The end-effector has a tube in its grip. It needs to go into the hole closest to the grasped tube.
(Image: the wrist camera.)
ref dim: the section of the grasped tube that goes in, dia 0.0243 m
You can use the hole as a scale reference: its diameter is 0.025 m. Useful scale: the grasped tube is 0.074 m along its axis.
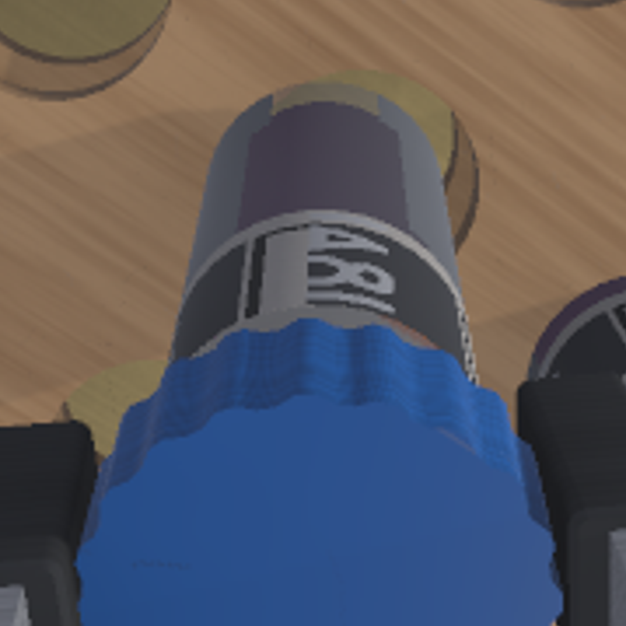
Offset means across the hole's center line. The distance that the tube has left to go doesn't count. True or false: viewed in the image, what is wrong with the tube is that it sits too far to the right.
False
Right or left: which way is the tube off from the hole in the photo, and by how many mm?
Left, 3.6 mm
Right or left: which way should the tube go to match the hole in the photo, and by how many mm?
Right, 3.6 mm
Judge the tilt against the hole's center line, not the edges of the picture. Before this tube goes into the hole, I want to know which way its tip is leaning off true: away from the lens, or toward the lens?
Toward the lens
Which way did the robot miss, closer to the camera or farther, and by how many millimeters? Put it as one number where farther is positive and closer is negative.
-0.8 mm
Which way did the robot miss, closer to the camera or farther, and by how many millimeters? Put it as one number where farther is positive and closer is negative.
-0.8 mm
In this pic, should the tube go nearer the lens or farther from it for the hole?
Farther
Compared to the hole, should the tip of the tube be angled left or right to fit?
Left.
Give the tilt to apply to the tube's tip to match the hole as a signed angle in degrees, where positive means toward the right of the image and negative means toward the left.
-4°
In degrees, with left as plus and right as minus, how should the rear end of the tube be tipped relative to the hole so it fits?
-4°
